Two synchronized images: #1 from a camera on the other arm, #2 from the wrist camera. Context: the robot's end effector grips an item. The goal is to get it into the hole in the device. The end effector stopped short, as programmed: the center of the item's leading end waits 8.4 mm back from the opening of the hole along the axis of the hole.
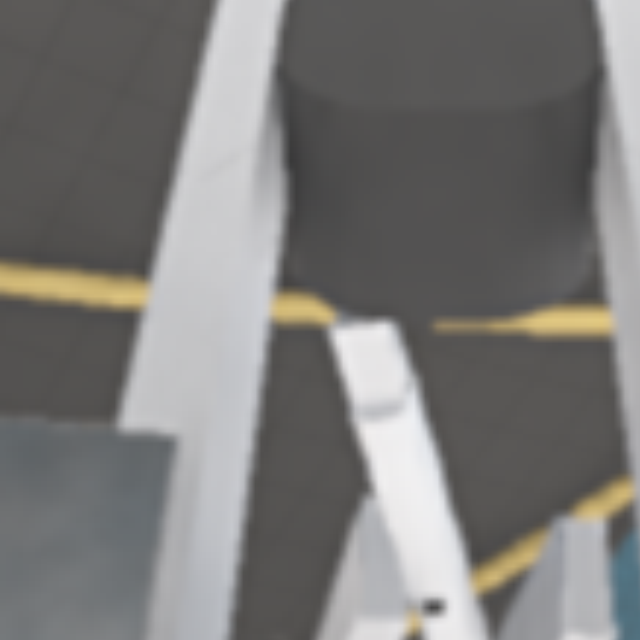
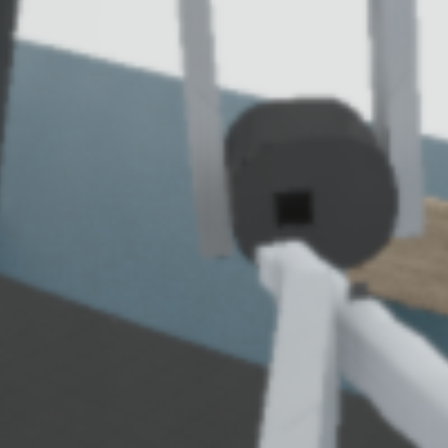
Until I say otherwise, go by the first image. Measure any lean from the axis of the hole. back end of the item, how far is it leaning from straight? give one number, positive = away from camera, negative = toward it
-8°
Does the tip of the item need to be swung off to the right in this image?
Yes.
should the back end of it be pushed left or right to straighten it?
left
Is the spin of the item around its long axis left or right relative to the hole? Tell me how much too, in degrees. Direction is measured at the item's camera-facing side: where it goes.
Unclear from this view: somewhere between 10 degrees left and 25 degrees right. A closer look or another angle would help.
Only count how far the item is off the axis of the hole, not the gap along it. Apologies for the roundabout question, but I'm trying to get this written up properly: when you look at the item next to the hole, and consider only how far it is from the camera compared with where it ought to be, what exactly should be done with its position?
Move it closer to the camera
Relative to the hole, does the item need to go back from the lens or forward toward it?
Forward toward the lens, 2.4 mm.
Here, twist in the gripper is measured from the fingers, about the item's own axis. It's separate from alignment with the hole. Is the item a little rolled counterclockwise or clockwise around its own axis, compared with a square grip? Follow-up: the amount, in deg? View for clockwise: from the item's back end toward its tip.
Can't tell exactly from this view: probably between 22 degrees clockwise and 13 degrees counterclockwise. I'd look again from closer, or from another side.
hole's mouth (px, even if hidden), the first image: (403, 240)
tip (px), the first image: (359, 312)
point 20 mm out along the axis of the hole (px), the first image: (407, 448)
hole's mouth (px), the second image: (294, 209)
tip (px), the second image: (274, 261)
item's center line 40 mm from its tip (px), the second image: (432, 404)
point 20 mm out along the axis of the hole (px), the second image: (317, 285)
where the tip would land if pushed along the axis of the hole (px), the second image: (267, 231)
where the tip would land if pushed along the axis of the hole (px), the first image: (355, 217)
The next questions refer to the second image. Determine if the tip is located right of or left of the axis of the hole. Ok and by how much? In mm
left, 3.4 mm
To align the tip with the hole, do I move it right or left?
right
